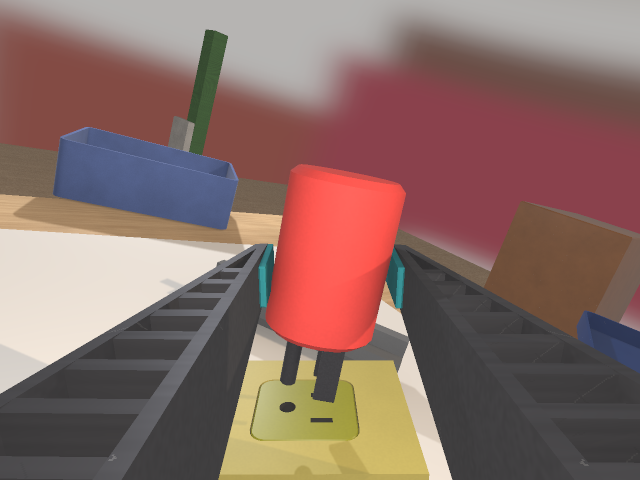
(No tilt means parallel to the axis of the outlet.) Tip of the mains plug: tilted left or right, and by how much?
Left by 10.7°
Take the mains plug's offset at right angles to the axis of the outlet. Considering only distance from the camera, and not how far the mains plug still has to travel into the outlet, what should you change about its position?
Move it farther from the camera
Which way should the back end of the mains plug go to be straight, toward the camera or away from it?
Toward the camera, by 2.4°.
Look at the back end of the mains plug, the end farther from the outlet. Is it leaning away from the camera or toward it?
Away
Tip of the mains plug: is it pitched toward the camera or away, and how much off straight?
Toward, 2.4°
